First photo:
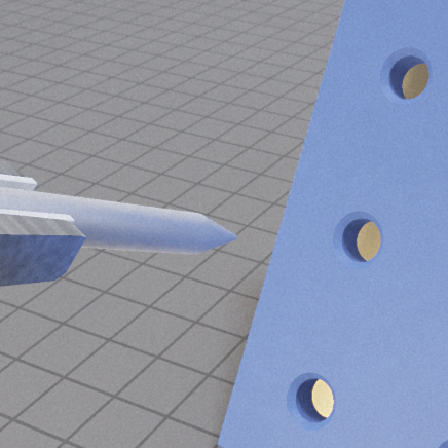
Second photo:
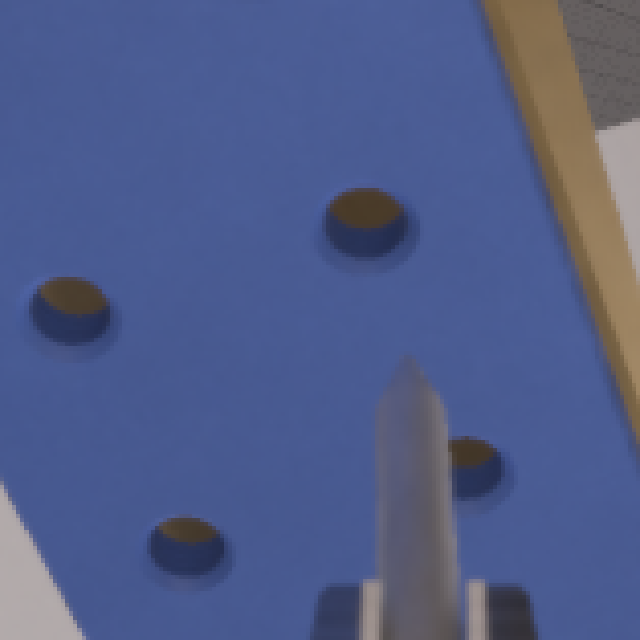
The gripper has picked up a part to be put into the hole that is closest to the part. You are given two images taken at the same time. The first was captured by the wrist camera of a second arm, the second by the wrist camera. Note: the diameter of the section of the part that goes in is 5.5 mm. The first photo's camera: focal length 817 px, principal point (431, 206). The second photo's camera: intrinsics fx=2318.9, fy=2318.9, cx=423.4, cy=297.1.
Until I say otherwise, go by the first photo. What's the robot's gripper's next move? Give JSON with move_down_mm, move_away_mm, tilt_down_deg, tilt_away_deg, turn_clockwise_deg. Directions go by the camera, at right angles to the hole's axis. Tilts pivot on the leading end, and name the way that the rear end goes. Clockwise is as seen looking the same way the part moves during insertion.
{"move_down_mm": -1.3, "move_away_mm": -5.0, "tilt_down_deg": 1, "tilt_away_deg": -1, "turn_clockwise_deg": 0}
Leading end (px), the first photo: (234, 237)
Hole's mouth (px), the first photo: (357, 239)
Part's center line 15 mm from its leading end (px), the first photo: (157, 229)
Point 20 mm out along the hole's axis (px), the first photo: (291, 233)
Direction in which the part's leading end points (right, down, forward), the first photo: [0.42, 0.10, 0.90]
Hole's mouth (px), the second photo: (365, 229)
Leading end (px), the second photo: (407, 357)
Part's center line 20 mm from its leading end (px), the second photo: (415, 512)
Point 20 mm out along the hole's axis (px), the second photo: (362, 352)
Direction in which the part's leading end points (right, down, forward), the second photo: [-0.03, -0.52, 0.85]
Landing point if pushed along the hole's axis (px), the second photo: (406, 192)
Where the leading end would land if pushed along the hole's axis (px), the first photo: (331, 245)
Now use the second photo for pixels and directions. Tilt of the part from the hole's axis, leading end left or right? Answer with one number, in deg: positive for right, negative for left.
-1.3
